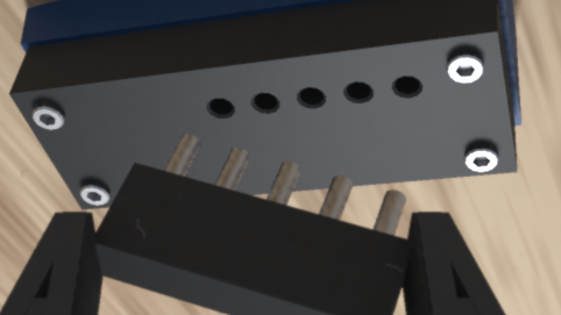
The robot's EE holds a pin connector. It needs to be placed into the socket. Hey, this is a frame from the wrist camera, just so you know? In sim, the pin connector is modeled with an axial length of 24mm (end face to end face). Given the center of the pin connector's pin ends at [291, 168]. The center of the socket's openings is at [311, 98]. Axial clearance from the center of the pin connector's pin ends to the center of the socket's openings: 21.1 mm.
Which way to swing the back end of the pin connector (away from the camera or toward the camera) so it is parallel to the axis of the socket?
Toward
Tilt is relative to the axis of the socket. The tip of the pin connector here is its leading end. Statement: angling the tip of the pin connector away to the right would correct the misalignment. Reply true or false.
false
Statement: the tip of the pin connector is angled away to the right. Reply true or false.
true
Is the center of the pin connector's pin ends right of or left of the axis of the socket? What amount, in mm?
Left, 2 mm
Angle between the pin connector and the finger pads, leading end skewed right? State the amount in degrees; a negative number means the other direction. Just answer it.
+20
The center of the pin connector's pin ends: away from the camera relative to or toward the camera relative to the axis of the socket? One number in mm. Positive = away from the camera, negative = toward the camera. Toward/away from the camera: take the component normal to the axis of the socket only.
-6
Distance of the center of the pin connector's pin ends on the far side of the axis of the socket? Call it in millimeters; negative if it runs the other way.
-6
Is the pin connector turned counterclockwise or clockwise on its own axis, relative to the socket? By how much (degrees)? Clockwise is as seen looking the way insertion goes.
Clockwise, 16°
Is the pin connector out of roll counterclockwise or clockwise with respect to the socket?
Clockwise
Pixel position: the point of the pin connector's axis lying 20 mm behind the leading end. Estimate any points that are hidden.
[244, 276]
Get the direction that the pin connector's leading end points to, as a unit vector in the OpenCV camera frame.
[0.34, -0.75, 0.57]
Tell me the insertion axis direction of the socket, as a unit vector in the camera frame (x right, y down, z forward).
[0.13, -0.75, 0.65]
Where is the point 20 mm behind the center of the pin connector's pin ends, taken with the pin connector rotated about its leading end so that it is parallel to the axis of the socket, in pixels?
[275, 278]
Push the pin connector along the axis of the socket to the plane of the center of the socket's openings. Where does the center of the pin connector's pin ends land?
[305, 71]
